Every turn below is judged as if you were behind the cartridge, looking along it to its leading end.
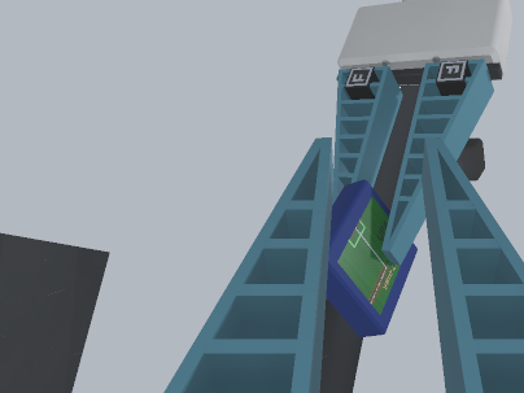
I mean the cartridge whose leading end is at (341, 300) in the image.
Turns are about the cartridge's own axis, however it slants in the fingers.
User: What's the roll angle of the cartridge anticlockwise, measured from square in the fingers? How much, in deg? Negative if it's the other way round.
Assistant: -20
